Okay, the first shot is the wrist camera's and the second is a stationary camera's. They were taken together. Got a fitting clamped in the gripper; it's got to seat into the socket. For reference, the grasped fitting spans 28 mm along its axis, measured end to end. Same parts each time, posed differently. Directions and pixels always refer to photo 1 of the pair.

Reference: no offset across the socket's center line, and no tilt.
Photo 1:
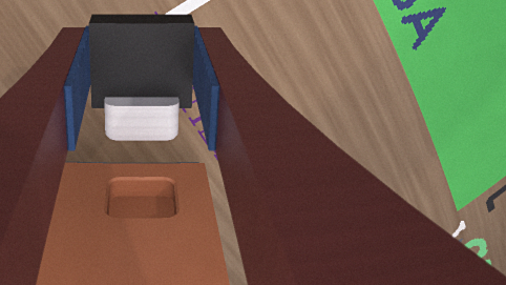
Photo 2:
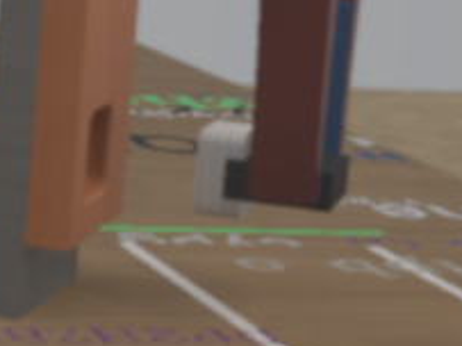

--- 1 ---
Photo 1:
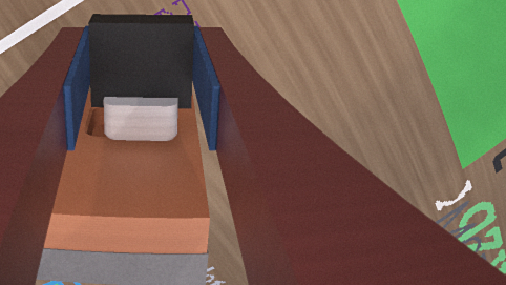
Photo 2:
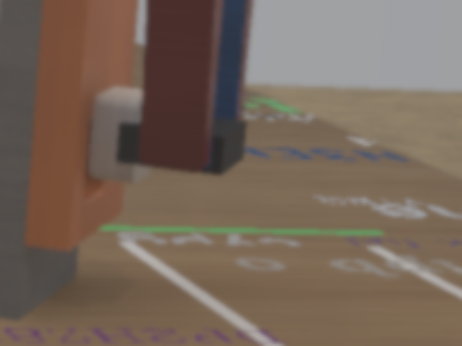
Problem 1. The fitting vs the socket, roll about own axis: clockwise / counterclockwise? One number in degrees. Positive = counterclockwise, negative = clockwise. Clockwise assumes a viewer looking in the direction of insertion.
0
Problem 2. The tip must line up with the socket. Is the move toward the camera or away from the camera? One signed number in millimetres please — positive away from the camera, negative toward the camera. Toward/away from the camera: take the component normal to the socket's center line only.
+5.7
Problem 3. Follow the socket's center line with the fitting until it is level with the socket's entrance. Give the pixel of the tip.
(141, 129)
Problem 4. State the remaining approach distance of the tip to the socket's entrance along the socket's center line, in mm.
1.4 mm

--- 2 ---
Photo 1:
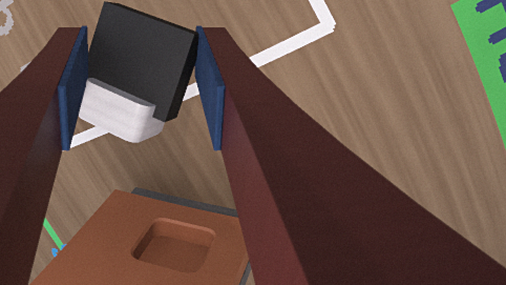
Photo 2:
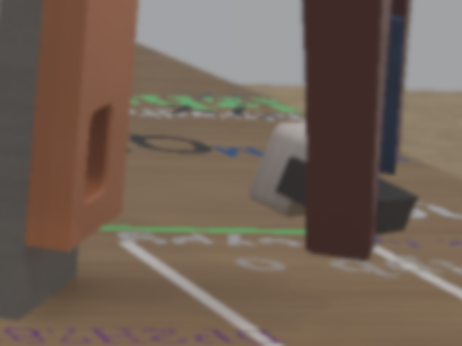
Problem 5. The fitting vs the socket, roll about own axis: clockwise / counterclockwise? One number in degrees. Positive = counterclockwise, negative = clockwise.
-4
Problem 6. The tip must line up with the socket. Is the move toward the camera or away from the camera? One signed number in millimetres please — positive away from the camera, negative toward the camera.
-5.4
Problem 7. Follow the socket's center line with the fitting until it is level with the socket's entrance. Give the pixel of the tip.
(122, 231)
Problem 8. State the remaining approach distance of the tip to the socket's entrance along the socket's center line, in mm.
35.3 mm
